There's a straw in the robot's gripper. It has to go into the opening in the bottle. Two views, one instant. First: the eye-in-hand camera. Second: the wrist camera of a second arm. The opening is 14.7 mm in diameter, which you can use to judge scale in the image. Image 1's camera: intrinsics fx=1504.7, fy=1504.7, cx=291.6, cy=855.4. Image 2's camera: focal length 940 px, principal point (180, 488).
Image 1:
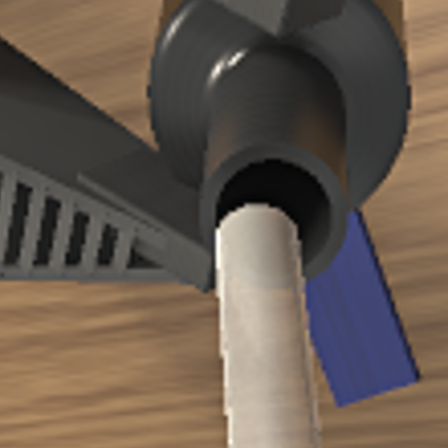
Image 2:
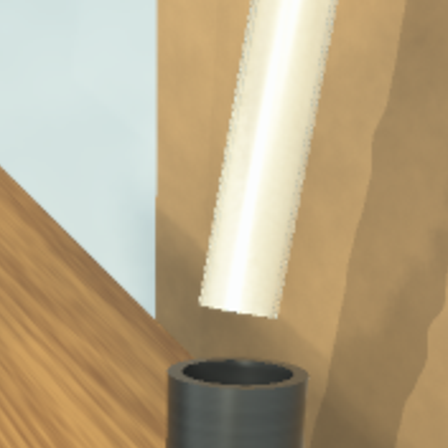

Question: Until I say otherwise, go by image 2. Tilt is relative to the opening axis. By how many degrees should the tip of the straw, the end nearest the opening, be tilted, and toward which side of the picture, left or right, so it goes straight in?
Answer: 8° to the right
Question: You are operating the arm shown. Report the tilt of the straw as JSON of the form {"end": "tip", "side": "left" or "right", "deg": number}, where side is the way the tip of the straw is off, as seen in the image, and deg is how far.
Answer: {"end": "tip", "side": "left", "deg": 8}
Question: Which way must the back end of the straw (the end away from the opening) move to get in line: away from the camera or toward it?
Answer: Toward it
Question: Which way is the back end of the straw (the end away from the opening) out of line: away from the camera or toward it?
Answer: Away from the camera
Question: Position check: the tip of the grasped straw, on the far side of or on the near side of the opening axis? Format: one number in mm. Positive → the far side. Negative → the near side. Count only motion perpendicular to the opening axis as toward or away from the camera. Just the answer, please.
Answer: -2.1
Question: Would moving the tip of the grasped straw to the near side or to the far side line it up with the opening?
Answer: far side
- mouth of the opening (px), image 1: (273, 218)
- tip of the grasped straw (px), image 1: (256, 241)
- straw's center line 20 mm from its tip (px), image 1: (267, 353)
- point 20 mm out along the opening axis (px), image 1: (270, 297)
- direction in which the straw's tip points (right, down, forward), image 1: [-0.07, -0.85, 0.52]
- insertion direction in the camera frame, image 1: [0.01, -0.74, 0.67]
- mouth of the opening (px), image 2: (237, 372)
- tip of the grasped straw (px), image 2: (237, 311)
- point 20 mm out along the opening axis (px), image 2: (244, 214)
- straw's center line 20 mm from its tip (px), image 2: (267, 148)
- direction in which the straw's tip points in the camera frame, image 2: [-0.17, 0.96, 0.21]
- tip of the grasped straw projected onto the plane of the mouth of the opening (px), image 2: (235, 375)
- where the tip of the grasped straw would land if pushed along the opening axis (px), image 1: (258, 210)
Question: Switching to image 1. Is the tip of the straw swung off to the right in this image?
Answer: No.
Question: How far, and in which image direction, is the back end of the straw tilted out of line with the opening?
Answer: 6° to the right
